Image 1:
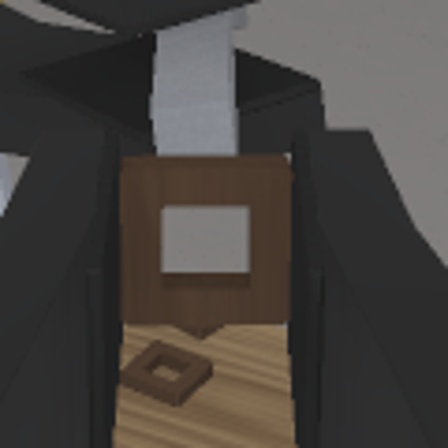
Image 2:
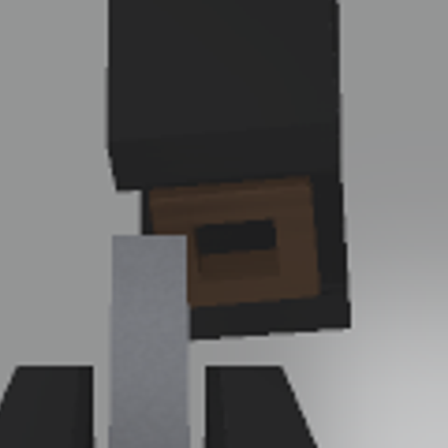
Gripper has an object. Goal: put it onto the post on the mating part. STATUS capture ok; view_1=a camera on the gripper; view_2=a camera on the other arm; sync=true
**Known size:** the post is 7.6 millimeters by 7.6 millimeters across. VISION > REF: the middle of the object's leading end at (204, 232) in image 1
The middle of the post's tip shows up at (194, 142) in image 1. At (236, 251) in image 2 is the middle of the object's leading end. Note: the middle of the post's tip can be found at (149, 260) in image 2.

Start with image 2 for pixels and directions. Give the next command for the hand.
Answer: Turn the object 7 degrees anticlockwise, as seen from its tail end. Move the object 9 mm to the left. Then push it straight on.
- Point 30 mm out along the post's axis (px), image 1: (192, 266)
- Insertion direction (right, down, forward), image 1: [0.03, -0.40, 0.92]
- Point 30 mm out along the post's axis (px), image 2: (149, 63)
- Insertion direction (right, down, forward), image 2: [0.00, 0.81, -0.58]
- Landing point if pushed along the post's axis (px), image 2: (236, 259)
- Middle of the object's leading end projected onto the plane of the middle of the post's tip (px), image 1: (204, 228)
